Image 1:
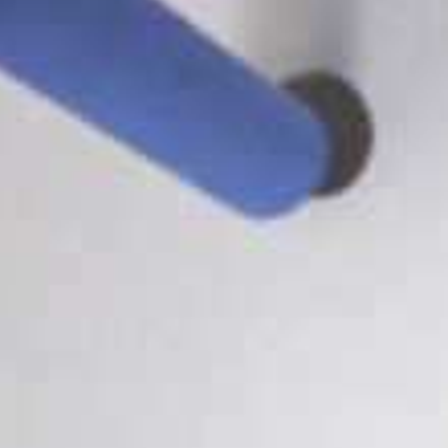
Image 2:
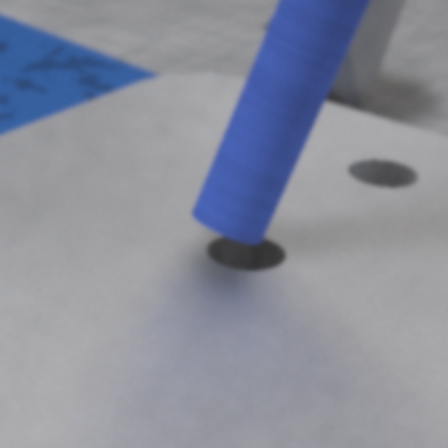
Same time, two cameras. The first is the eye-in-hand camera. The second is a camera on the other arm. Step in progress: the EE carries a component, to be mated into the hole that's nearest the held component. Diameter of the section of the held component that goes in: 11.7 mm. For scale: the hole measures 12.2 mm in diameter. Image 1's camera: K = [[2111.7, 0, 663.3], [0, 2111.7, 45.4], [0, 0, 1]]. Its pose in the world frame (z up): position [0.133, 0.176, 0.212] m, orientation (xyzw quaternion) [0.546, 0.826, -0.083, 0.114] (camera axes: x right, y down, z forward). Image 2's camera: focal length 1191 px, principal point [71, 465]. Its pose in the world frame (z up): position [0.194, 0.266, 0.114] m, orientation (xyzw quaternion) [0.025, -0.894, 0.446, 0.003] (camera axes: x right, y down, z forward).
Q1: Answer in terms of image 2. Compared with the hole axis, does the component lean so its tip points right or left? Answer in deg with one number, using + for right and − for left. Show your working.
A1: Tip at [226, 226]
30 mm back along its center line: [310, 32]
If it were straight, that would be at [249, 26]
The difference has a component of 61.4 px right
At about 7.21 px/mm, that's 61.4 / 7.21 = 8.5 mm
Its rear end leans asin(8.5 / 30) = 16° that way, so its tip points left
Final answer: -16
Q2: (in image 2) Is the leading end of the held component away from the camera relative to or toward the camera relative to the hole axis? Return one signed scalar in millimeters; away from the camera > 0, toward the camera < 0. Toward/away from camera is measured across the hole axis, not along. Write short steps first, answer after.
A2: Image 2: tip at [226, 226], hole at [246, 252]
Image 1: tip at [270, 160], hole at [314, 135]
Let g be the gap along the axis, d the offset away from image 2's camera, and s the offset to the right in image 2
s ≈ -3.4 mm
In image 2 it looks 3.6 mm out along the axis: 0.9 g + 0.44 d = 3.6
In image 1 it looks 2.1 mm across the axis (down is positive): -0.56 d - 0.83 s = 2.1
Solving: g = 3.4 mm, d = 1.3 mm
Final answer: 1.3
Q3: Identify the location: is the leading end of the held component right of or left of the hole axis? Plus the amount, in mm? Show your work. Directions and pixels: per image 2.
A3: Tip at [226, 226], hole at [246, 252]
Gap along the axis ≈ 3.4 mm
Pushed straight in, it lands at [224, 246]
Its miss has a component of 22.2 px left
Scale that way ≈ 6.51 px/mm
Offset = 22.2 / 6.51 = 3.4 mm
Final answer: 3.4 mm left
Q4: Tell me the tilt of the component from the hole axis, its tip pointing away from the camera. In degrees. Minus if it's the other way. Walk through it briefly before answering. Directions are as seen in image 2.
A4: If it were straight, the component would be seen about 65° from end-on
It's seen about 76° from end-on
Its rear end leans 76 - 65 = 11° away from the camera, so its tip points toward the camera
Final answer: -11
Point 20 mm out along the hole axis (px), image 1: [211, 141]
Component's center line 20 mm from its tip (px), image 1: [167, 90]
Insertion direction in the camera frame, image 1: [0.28, 0.01, 0.96]
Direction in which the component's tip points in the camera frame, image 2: [-0.33, 0.82, 0.47]
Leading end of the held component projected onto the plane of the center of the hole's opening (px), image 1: [287, 159]
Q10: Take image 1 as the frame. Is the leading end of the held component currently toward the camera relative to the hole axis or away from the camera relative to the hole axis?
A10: Away
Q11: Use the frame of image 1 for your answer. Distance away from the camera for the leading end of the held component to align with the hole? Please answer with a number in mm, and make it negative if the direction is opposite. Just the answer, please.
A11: -3.0
